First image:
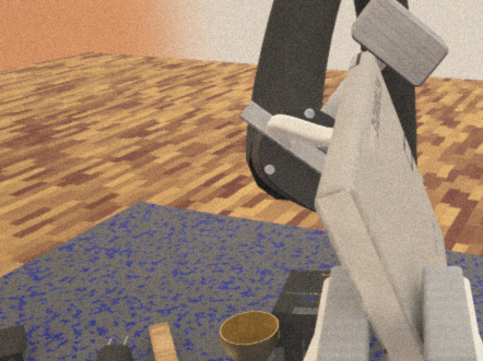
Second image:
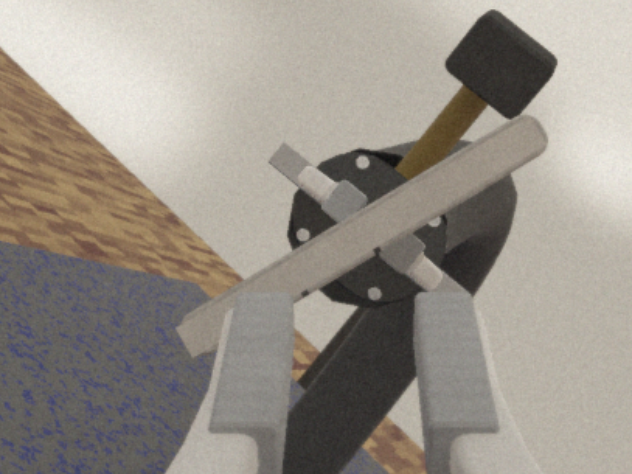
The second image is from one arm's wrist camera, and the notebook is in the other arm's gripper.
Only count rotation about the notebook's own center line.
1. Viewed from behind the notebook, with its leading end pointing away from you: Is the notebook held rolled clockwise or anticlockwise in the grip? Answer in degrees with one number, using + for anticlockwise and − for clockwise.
20
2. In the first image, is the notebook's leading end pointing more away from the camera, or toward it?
Away
